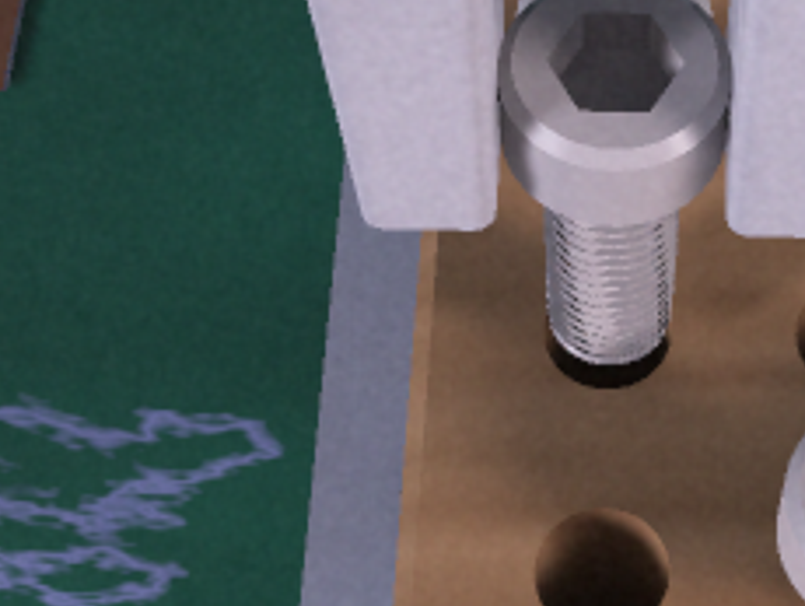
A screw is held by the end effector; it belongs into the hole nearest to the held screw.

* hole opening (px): x=607, y=331
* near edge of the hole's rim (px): x=606, y=389
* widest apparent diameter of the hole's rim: 127 px
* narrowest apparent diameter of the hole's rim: 113 px
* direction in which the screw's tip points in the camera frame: [-0.09, 0.51, 0.86]
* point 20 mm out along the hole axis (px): x=611, y=171
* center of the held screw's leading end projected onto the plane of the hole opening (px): x=609, y=331
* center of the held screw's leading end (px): x=609, y=312
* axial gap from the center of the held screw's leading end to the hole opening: 3 mm
